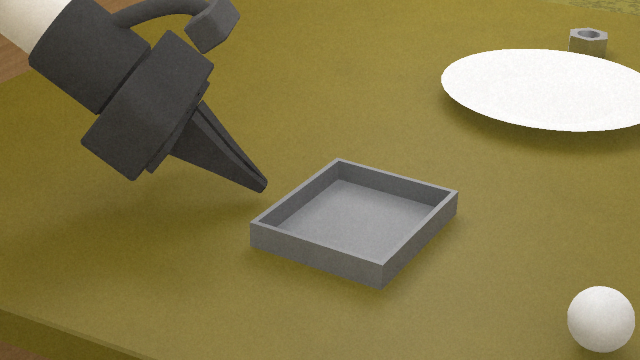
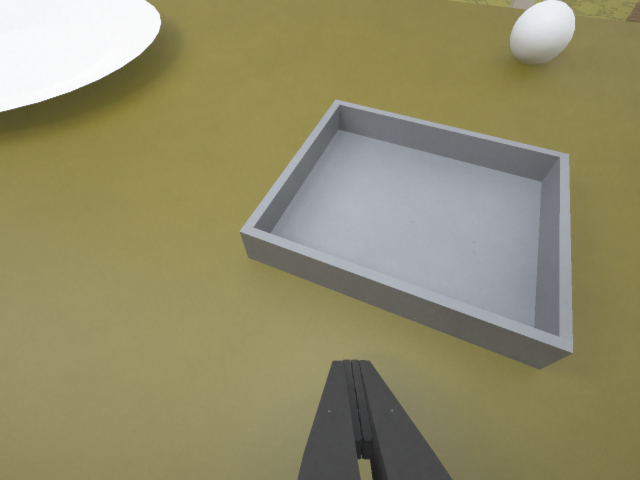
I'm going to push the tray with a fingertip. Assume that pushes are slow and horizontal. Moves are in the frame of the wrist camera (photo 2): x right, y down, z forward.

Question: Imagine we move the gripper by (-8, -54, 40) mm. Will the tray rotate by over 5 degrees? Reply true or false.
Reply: true

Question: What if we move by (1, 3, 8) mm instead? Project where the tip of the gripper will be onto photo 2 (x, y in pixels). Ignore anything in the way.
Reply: (349, 366)
